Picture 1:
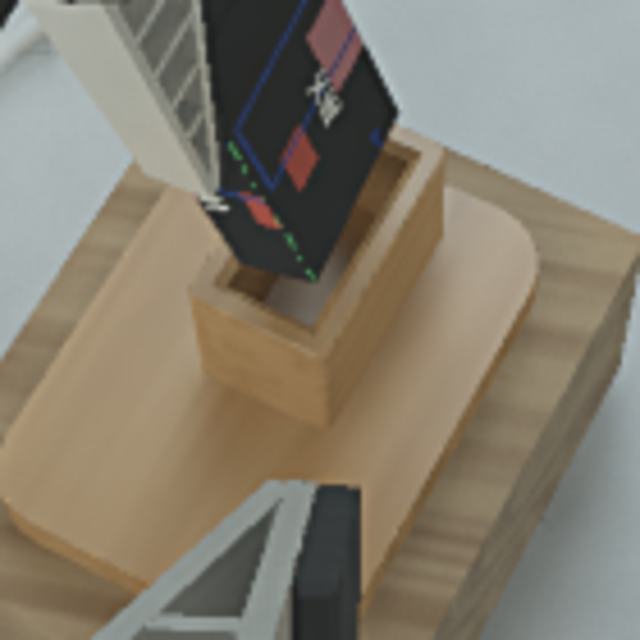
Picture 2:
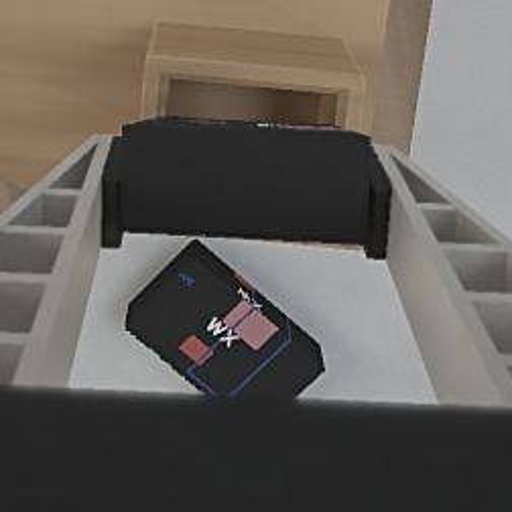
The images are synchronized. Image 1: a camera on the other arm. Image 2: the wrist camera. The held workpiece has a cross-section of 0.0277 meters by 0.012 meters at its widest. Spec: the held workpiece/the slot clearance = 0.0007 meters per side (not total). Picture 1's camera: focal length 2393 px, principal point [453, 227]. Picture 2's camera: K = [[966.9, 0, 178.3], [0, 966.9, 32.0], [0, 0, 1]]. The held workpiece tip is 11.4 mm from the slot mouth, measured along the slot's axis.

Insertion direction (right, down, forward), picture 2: [0.03, -0.23, 0.97]
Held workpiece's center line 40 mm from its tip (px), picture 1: [220, 16]
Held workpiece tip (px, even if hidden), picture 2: [243, 158]
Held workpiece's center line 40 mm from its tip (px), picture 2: [243, 179]
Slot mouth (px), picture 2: [249, 126]

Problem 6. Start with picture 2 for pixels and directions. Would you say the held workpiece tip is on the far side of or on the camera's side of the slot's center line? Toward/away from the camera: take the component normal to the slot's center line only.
Far side

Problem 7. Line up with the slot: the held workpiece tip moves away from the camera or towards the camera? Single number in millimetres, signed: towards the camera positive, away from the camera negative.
1.3

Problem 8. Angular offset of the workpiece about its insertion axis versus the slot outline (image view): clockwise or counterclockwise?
counterclockwise

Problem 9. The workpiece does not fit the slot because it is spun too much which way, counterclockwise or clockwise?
counterclockwise
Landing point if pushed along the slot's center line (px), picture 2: [241, 134]

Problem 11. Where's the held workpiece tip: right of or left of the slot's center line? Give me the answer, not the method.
Left

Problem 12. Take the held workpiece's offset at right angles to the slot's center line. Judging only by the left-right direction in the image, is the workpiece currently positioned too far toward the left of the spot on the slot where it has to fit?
Yes
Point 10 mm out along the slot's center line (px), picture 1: [317, 184]
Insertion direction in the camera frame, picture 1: [-0.02, 0.47, 0.88]
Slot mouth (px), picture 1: [319, 218]
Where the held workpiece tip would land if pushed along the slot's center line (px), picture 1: [324, 230]
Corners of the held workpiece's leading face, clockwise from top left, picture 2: [163, 121], [326, 129], [324, 194], [160, 186]
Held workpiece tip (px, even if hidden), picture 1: [322, 191]
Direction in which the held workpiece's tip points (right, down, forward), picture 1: [0.27, 0.52, 0.81]
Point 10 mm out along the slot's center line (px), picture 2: [251, 146]

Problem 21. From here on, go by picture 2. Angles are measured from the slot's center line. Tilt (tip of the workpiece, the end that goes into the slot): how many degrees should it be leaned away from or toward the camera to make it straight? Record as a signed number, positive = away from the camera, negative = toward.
-17°

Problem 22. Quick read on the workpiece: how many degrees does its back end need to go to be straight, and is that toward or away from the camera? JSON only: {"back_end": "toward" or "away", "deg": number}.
{"back_end": "away", "deg": 17}
